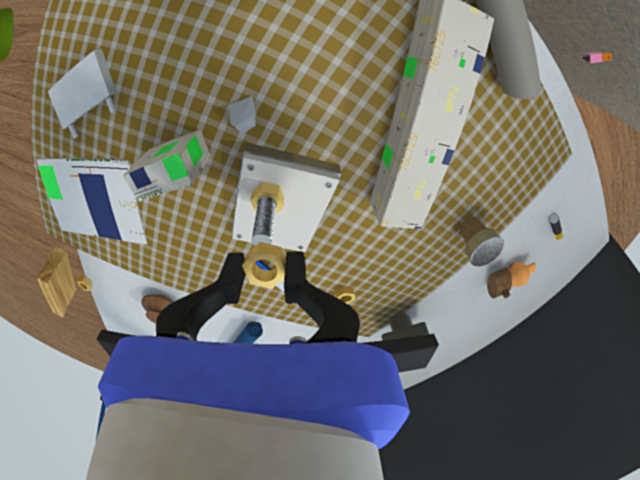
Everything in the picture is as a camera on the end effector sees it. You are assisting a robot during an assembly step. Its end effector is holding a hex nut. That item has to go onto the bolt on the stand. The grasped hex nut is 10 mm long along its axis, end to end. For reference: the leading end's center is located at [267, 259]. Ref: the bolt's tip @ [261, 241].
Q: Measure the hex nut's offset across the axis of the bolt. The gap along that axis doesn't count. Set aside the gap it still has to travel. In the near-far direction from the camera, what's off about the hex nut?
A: It's too near the camera.
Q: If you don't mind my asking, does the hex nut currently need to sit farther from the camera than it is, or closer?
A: farther
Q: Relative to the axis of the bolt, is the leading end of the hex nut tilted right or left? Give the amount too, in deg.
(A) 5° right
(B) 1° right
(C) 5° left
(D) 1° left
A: A
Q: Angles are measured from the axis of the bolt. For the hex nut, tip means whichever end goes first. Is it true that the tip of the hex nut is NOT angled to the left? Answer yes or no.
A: yes
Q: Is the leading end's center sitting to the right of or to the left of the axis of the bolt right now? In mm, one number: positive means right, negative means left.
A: 4.2
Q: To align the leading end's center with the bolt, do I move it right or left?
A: Left
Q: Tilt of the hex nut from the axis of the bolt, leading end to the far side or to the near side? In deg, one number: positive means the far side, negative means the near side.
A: 23
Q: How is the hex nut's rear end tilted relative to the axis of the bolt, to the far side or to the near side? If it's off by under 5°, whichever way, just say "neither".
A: Near side
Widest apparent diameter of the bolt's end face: 20 px
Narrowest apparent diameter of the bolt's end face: 13 px
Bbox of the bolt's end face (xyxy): [251, 234, 271, 248]
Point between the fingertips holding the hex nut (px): [265, 261]
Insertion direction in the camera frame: [-0.04, -0.76, 0.65]
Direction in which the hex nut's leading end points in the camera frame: [-0.05, -0.44, 0.89]
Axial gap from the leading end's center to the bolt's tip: 14.6 mm
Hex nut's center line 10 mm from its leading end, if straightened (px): [265, 276]
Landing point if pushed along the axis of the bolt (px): [269, 238]
